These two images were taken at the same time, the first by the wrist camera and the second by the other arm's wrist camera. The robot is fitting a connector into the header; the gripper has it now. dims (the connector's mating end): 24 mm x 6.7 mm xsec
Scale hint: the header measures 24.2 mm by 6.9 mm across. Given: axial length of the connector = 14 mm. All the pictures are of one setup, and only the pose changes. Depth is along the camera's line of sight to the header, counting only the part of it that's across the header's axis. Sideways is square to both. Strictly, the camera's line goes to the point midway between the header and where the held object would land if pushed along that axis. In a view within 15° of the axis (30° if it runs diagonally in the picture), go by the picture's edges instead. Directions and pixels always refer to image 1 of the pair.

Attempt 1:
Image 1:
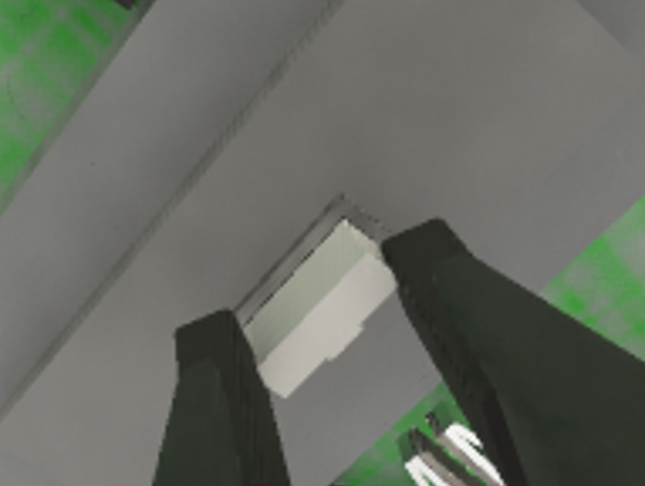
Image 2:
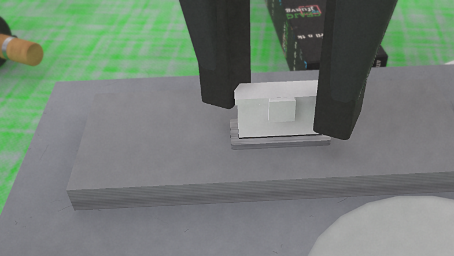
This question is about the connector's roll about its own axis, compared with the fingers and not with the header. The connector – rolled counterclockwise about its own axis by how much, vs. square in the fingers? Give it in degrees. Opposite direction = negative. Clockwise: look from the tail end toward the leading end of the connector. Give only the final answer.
26.9

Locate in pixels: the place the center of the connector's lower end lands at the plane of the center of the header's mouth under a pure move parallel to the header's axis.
[307, 284]

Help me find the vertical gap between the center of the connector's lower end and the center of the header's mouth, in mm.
0.2

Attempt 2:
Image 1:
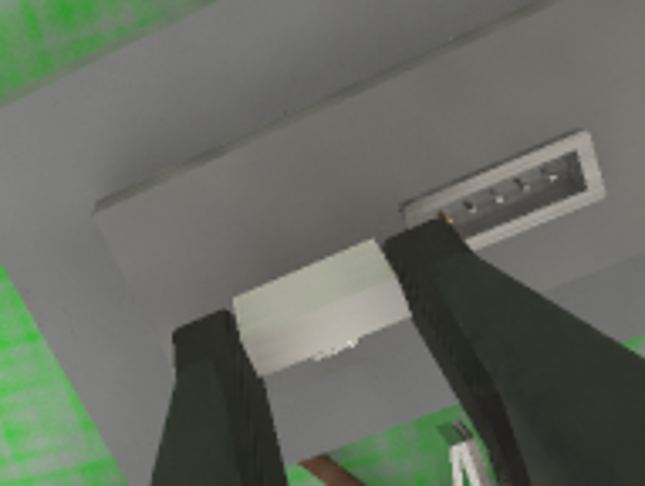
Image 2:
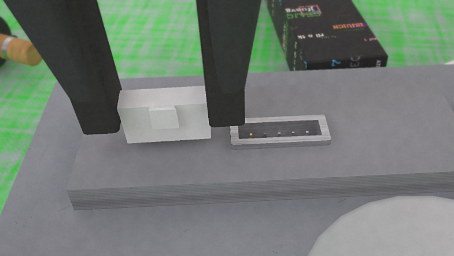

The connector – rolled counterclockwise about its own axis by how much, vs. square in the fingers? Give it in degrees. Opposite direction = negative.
0.0

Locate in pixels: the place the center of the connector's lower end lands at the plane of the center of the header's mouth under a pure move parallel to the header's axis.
[308, 283]

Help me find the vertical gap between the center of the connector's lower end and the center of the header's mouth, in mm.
0.5

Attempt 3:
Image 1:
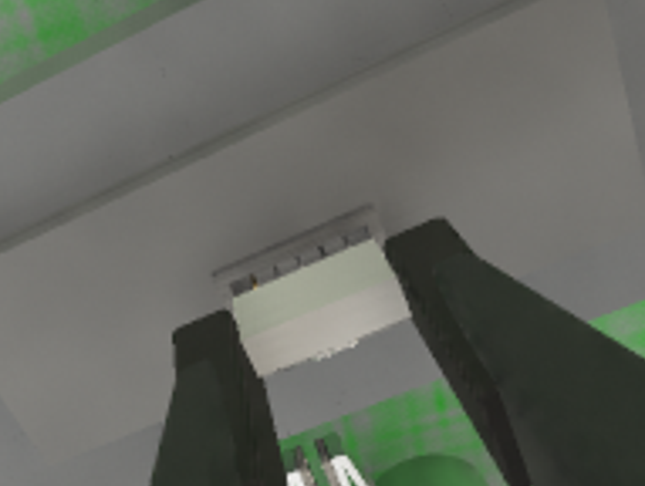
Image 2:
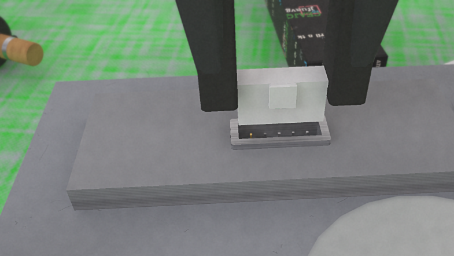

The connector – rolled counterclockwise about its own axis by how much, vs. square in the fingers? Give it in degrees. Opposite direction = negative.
0.0

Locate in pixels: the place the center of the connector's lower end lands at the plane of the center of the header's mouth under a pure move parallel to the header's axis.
[303, 271]

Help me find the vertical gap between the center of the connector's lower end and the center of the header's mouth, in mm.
4.8
